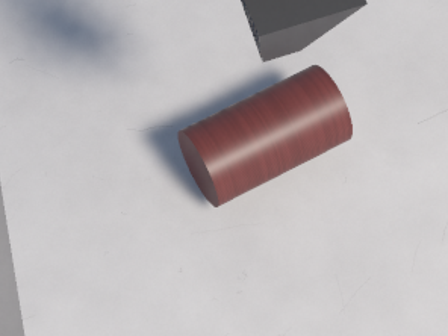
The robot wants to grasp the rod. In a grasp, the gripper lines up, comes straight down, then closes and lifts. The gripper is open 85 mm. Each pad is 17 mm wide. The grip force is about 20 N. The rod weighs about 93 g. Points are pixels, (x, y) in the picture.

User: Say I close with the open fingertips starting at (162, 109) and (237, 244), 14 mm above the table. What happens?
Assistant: It's held firmly, and lifts cleanly.
